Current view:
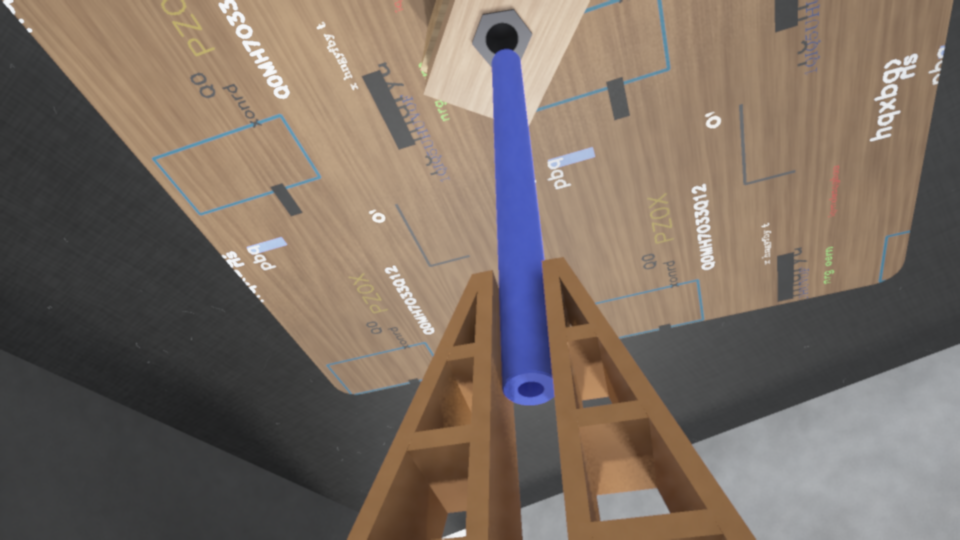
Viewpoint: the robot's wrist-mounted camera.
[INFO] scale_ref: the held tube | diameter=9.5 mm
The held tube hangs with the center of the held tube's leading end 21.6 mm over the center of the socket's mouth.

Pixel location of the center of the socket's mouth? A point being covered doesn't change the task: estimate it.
(502, 39)

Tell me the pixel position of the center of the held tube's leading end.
(506, 63)

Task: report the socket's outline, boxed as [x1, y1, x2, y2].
[485, 22, 518, 55]

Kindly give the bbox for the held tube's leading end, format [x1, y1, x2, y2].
[491, 49, 520, 77]

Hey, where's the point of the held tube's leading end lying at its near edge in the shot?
(505, 49)

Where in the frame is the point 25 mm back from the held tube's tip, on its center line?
(508, 100)

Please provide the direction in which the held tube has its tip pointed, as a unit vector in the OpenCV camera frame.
[0.00, -0.68, 0.74]

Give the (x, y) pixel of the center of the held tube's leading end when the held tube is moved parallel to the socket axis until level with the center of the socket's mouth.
(504, 37)

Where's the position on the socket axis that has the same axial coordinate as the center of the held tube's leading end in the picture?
(503, 65)

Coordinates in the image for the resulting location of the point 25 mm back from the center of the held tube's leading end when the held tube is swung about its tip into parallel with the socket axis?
(508, 100)

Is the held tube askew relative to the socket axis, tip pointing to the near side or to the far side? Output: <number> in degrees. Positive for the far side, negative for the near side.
0

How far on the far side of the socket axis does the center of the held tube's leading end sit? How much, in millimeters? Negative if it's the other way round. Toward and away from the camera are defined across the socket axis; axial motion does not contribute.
-0.6
